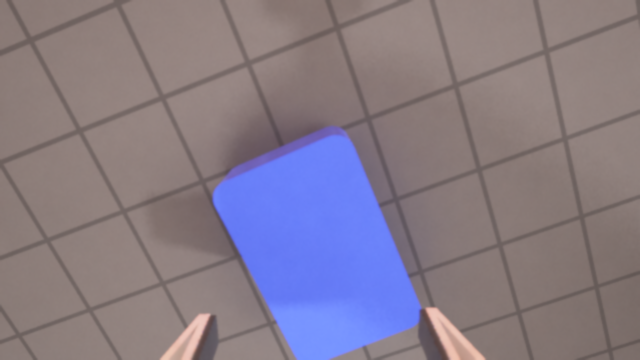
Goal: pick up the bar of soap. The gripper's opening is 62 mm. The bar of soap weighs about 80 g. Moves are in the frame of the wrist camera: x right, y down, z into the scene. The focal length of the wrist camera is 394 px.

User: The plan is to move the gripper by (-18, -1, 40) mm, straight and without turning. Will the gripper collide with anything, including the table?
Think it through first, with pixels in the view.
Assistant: Path of the gripper's tip: (318, 325) to (274, 286)
Height above the table: 49 mm to 9 mm
After 28 mm, a finger hits the bar of soap at (371, 307).
Answer: Yes.
